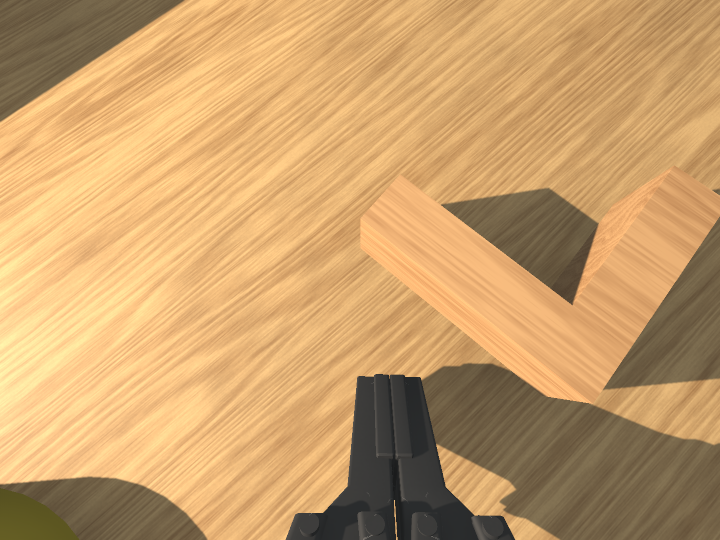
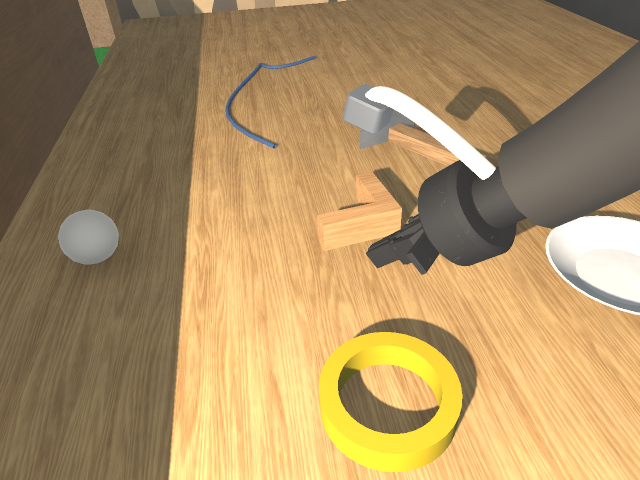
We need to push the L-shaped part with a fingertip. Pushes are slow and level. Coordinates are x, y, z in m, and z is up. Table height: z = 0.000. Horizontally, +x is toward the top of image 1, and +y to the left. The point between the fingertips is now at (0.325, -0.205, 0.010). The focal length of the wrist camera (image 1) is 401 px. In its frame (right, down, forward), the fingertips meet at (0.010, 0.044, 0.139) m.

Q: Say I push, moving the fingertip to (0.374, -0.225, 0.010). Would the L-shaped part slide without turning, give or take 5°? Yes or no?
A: No

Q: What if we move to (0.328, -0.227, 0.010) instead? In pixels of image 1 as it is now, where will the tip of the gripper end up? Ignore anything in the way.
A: (451, 388)

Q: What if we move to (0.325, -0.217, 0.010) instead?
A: (420, 396)

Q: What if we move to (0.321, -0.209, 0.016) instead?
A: (401, 411)
